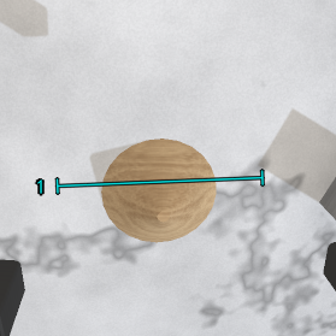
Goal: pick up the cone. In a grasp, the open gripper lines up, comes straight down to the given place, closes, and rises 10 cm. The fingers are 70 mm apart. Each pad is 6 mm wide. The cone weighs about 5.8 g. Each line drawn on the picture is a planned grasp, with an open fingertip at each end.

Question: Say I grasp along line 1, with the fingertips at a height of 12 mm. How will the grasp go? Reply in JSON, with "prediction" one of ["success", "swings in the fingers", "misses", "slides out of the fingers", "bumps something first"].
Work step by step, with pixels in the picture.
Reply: Open fingertips: (57, 186) and (262, 177)
Way in: clear.
The fingers overlap it by 3 mm from their tips.
They meet a corner or a slope.
That's too steep for friction to hold.
Answer: {"prediction": "slides out of the fingers"}
